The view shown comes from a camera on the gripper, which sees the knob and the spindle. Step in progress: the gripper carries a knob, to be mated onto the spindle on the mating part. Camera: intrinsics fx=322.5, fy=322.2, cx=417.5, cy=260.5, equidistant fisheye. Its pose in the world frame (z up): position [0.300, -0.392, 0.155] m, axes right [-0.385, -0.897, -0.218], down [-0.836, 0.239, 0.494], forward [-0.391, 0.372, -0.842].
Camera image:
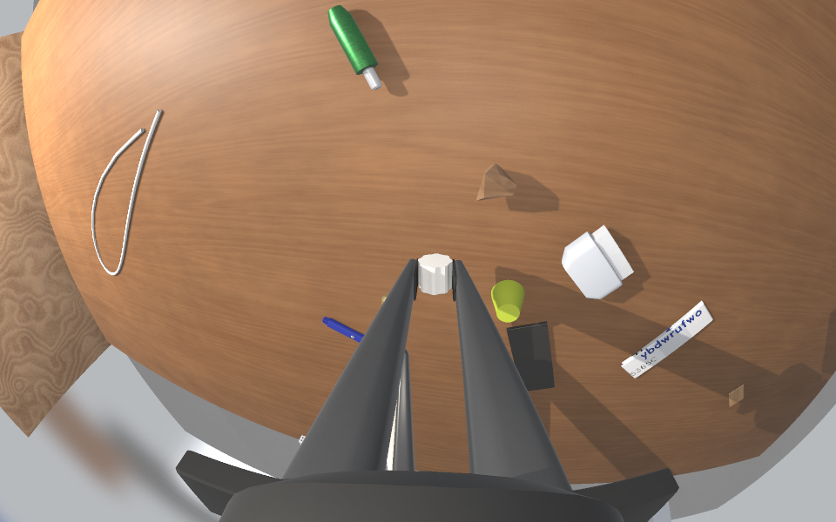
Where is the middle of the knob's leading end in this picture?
[435, 287]

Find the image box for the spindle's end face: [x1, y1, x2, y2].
[384, 293, 395, 298]

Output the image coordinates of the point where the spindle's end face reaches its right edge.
[395, 295]

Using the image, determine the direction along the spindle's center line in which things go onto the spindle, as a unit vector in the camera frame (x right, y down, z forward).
[0.00, 0.94, 0.35]

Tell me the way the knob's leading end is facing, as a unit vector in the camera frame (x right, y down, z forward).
[0.04, 0.91, 0.41]

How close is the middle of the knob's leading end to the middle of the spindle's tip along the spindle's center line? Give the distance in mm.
0.7 mm

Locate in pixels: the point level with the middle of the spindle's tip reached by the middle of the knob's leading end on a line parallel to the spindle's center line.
[435, 288]

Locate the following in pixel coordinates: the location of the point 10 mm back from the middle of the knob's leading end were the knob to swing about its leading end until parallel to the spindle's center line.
[436, 267]

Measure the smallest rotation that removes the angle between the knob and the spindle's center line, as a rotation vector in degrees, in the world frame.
[1, 4, -1]

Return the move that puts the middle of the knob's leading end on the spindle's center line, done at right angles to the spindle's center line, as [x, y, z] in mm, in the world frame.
[8.9, 17.0, 12.2]

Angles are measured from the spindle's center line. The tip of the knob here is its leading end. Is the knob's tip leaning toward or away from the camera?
It's leaning away from the camera.

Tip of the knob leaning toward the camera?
No

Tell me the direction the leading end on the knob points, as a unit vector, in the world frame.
[-0.94, 0.34, 0.10]

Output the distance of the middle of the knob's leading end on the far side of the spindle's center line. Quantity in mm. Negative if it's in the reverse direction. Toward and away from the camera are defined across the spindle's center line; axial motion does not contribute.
7.6

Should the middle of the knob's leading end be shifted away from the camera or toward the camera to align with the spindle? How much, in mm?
Toward, 7.6 mm
